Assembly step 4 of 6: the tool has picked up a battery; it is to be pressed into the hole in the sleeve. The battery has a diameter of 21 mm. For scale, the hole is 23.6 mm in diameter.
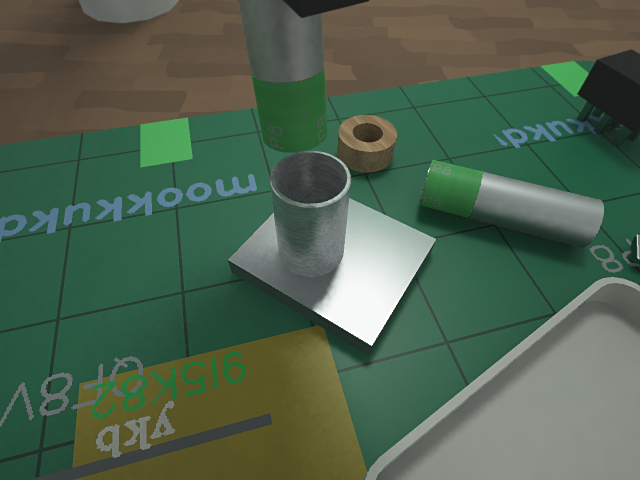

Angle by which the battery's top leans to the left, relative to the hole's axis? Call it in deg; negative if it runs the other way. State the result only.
4
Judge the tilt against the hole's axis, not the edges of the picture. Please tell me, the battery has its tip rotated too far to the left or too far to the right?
Too far to the right.
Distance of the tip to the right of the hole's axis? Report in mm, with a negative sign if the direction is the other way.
-5
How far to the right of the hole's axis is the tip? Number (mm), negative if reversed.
-5
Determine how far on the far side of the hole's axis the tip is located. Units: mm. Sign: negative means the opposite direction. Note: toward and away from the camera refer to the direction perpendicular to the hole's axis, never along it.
11
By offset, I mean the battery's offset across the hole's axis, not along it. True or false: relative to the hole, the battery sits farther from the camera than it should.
True
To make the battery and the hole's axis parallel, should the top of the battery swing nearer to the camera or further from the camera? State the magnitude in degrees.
Nearer, 8°
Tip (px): (295, 135)
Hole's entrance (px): (310, 176)
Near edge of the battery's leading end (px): (294, 153)
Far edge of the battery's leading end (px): (295, 119)
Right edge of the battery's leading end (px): (327, 133)
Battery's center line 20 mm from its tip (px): (288, 73)
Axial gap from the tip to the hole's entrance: 8 mm
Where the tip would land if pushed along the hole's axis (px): (296, 154)
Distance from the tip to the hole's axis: 12 mm
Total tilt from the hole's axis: 8°
